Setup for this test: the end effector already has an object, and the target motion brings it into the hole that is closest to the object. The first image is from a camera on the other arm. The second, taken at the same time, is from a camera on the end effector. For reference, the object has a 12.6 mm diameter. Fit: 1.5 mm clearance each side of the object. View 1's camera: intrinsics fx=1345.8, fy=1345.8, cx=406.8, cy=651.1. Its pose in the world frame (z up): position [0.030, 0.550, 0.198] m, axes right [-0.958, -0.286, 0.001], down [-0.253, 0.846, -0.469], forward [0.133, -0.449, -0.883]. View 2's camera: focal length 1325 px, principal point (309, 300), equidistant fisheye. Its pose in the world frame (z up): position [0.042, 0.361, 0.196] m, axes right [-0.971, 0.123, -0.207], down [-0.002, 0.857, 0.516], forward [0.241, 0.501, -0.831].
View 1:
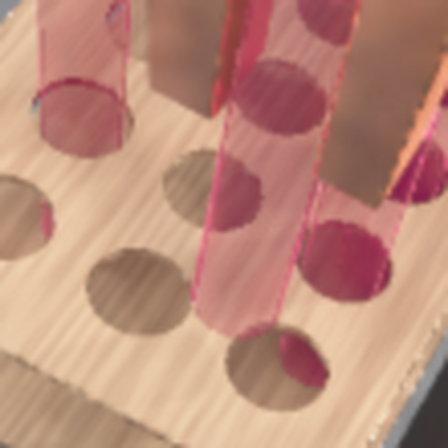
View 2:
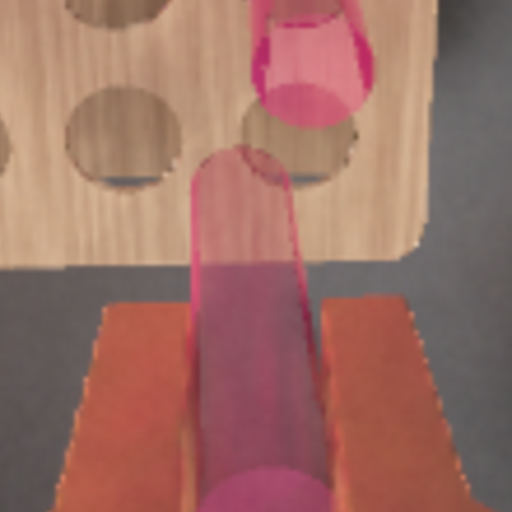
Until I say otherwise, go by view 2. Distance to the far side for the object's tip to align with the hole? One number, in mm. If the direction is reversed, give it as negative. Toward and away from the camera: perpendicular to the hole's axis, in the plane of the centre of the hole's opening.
-1.4

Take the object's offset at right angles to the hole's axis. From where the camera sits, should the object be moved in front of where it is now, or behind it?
in front

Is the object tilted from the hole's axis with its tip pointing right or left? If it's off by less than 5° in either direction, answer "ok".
ok

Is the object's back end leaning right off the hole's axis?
yes

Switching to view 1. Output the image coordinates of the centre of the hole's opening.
(277, 366)

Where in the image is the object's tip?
(235, 303)

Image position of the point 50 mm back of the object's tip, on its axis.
(302, 38)

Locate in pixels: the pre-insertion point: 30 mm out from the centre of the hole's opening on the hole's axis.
(311, 238)

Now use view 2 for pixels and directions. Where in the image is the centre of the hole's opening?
(298, 137)

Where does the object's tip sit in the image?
(240, 188)

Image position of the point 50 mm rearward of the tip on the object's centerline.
(261, 439)

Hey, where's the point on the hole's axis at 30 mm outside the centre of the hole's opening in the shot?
(309, 249)

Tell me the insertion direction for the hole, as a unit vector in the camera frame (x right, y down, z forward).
[-0.05, -0.53, 0.85]

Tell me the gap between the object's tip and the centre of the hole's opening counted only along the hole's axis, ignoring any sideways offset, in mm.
11.5 mm

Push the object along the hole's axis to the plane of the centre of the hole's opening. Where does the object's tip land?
(239, 149)

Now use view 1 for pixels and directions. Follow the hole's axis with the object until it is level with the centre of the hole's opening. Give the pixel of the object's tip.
(226, 349)

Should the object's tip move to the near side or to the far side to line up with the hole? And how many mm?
near side, 0.6 mm
